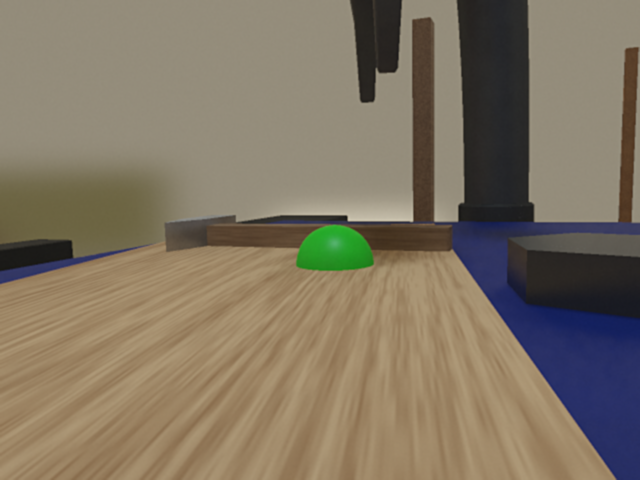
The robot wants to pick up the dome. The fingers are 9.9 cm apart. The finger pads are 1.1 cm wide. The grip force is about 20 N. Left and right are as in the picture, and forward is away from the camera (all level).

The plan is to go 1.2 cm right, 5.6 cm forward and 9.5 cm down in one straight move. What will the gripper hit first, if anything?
Nothing
